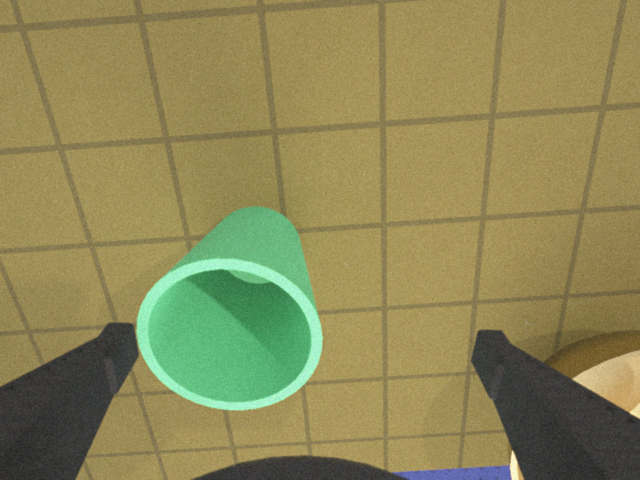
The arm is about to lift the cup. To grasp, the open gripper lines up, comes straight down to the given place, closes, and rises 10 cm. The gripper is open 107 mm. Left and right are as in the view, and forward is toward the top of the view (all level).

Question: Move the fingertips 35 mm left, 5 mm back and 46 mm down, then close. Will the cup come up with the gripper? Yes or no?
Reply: Yes

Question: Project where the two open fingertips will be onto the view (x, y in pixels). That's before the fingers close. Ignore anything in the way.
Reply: (96, 282) and (351, 288)

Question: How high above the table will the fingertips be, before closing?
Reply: 29 mm
